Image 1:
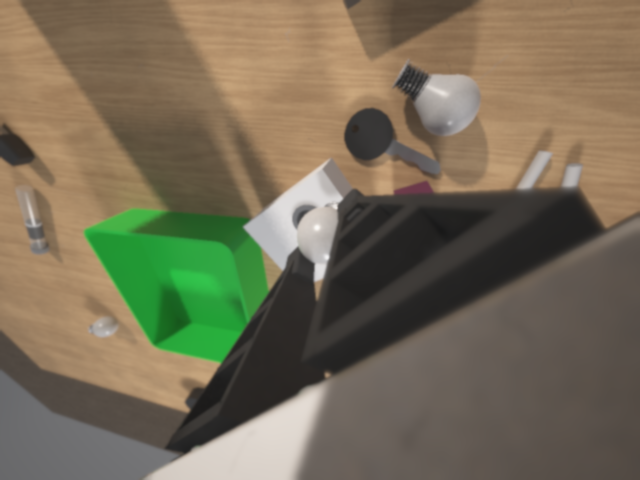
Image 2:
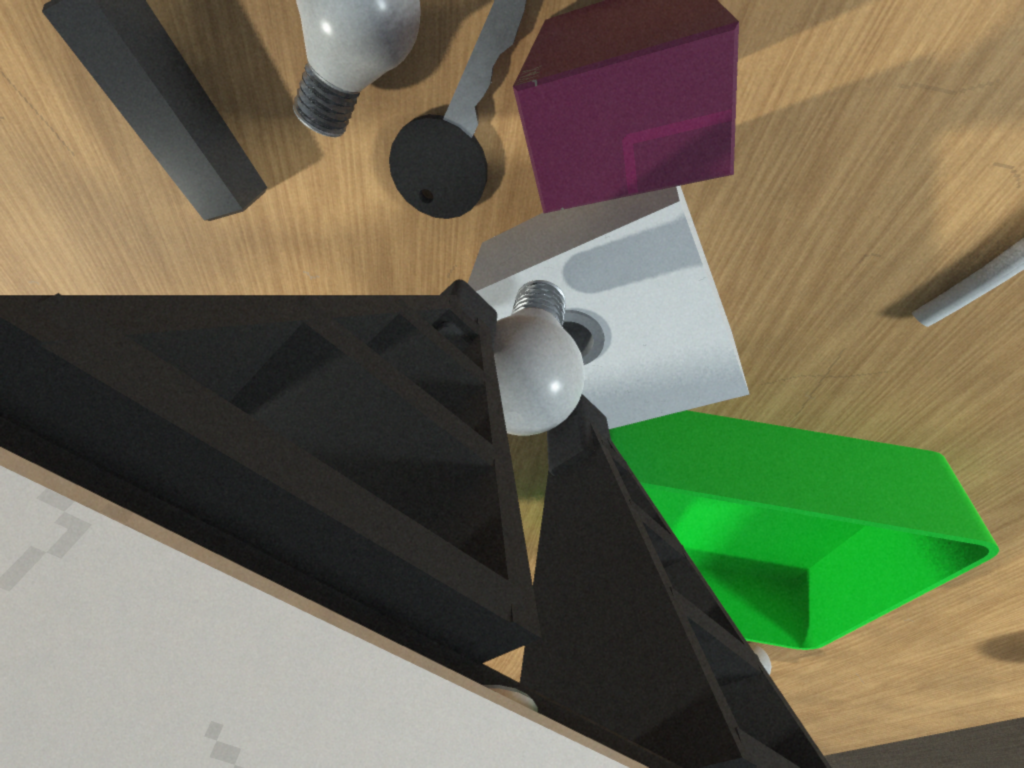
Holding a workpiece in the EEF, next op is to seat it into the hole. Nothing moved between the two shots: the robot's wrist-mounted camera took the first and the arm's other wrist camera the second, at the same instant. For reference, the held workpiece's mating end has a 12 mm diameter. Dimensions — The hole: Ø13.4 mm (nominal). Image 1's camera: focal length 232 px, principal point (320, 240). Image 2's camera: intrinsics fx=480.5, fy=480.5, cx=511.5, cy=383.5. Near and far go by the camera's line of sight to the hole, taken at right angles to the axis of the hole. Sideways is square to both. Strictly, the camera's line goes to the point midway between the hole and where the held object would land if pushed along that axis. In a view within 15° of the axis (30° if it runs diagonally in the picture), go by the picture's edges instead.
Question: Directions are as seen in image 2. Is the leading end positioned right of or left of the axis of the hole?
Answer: left
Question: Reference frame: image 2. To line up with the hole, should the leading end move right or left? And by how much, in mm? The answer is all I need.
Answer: right, 7.7 mm
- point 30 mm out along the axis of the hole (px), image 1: (290, 250)
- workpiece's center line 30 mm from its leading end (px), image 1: (324, 240)
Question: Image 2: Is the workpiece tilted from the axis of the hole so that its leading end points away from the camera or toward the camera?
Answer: away
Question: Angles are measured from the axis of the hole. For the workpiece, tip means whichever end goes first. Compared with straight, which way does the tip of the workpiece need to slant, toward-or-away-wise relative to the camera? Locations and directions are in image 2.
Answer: Toward the camera
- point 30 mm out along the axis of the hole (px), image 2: (559, 430)
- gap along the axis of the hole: 4.8 mm
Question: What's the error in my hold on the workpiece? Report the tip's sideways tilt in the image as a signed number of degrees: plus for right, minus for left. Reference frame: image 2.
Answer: 2°
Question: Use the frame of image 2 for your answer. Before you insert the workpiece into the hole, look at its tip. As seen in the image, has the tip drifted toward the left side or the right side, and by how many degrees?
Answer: The right side, 2 degrees
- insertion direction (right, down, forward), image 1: [0.21, -0.50, 0.84]
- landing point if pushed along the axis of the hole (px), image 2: (543, 288)
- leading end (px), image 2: (541, 300)
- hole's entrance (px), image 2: (567, 341)
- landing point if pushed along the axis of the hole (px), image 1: (335, 208)
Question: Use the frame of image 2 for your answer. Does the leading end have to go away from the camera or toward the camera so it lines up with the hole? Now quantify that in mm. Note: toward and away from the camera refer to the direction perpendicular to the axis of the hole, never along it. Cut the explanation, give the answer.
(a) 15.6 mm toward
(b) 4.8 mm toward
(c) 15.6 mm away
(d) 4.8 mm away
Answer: c
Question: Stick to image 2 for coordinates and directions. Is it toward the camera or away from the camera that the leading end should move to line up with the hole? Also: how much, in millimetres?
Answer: away, 15.6 mm
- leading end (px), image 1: (334, 212)
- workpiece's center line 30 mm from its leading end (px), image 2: (520, 388)
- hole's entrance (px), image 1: (308, 221)
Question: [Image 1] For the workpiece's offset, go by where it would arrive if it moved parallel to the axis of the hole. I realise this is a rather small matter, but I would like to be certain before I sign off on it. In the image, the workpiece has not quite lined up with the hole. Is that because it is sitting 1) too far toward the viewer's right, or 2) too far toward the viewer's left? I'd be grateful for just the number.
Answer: 1
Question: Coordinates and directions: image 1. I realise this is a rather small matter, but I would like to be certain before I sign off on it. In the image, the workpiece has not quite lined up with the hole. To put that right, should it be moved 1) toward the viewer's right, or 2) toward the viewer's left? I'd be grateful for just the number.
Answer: 2
